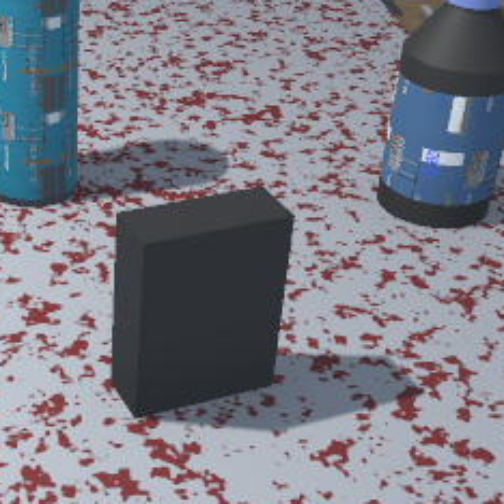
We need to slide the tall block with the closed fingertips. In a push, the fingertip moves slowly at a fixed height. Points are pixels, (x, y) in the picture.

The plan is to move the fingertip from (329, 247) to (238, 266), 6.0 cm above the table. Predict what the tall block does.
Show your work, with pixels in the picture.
In the picture, it goes mostly left.
The center of mass is at (198, 303). Projected to the push's height, it's at (200, 274).
The push's line passes through the center of mass.
Pushing left, through the center of mass, slides it with almost no turn.
Answer: It slides along with almost no turn.
